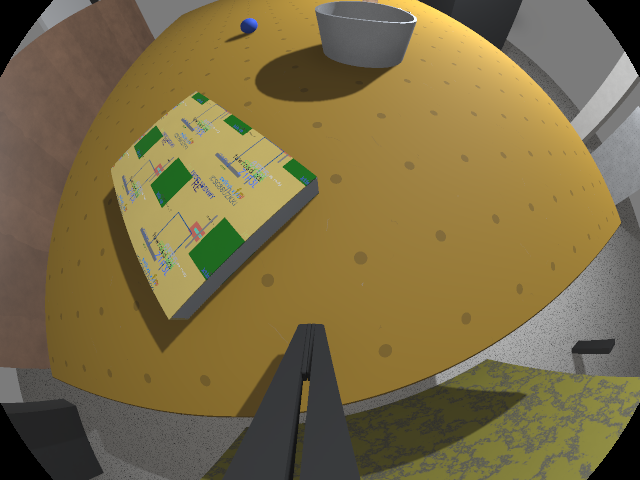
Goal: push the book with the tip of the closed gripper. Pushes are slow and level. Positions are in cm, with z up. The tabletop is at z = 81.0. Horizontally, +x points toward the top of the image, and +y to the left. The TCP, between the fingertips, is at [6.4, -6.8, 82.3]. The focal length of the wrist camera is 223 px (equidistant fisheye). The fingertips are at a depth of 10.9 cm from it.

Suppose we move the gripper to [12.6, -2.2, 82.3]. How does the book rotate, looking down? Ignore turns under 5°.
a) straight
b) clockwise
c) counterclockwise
a

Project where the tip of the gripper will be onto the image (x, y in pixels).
[238, 219]
